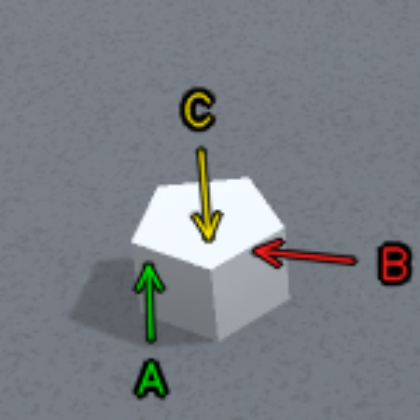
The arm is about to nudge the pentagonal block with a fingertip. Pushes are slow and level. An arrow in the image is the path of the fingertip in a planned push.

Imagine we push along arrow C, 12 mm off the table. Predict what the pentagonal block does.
It slides along with almost no turn.
